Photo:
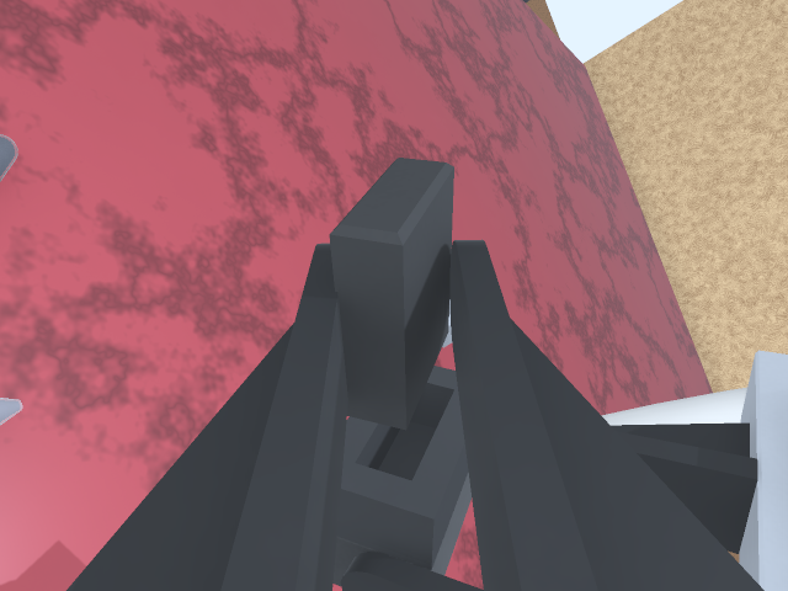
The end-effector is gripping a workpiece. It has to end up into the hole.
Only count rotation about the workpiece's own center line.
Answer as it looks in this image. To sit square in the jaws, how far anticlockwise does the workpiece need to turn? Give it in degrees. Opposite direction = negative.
19
